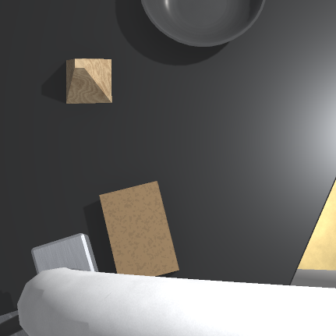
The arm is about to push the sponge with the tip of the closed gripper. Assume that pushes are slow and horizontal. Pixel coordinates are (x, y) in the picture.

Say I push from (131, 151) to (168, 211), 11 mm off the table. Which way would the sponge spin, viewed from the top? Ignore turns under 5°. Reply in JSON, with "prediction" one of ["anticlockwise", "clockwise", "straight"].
{"prediction": "clockwise"}
